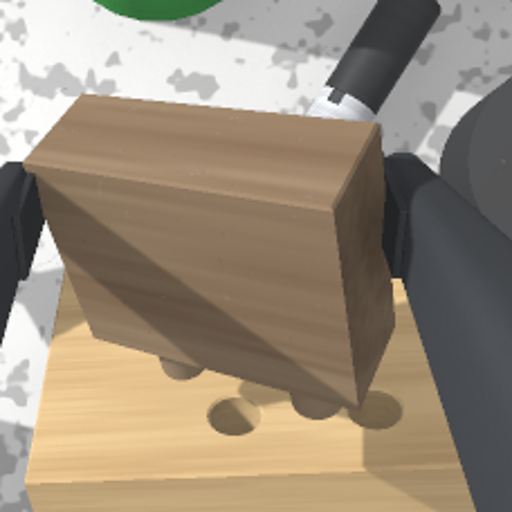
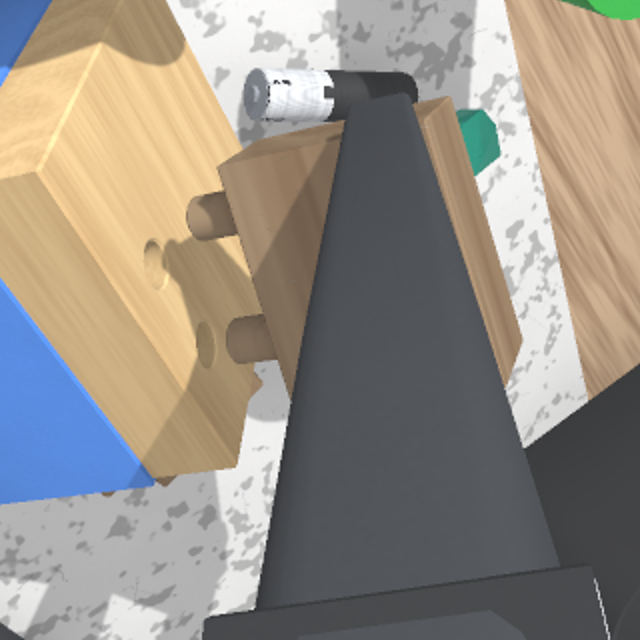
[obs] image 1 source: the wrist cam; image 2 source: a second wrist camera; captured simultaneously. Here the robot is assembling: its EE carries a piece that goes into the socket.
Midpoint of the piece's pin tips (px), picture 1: (249, 381)
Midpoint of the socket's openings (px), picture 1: (303, 411)
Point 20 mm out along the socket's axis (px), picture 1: (299, 326)
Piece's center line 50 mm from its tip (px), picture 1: (189, 145)
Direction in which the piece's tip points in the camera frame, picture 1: [0.27, 0.72, 0.63]
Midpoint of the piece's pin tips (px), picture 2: (216, 280)
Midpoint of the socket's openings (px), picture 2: (182, 305)
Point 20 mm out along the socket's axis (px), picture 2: (277, 289)
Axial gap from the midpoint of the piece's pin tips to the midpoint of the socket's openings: 0.0119 m
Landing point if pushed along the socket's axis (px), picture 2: (158, 290)
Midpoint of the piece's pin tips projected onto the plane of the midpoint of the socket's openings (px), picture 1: (253, 429)
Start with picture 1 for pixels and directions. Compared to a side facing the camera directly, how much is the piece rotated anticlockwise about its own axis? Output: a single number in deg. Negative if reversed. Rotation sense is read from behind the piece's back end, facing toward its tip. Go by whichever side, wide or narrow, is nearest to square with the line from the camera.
-35
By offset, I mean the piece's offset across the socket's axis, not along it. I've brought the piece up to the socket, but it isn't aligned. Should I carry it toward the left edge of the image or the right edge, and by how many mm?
The right edge, 8.8 mm
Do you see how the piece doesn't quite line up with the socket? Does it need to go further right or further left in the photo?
It needs to go further right.
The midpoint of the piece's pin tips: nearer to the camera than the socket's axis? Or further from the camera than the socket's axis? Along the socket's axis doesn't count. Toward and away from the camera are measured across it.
Nearer
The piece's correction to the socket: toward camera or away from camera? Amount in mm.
Away from camera, 4.0 mm.
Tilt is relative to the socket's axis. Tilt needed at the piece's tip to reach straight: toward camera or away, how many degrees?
Toward, 6°
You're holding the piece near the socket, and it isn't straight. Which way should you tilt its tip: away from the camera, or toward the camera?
toward
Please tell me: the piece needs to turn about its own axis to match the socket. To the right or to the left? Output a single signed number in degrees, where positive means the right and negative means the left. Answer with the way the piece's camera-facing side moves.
27
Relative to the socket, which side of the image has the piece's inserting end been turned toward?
Right
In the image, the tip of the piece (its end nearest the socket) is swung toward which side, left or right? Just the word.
right
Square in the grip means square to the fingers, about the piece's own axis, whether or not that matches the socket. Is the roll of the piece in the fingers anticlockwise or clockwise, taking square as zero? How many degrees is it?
Clockwise, 26°
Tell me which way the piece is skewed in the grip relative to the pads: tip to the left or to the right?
Right
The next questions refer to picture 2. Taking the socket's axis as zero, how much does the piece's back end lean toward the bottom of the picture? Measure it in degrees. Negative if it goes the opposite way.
1
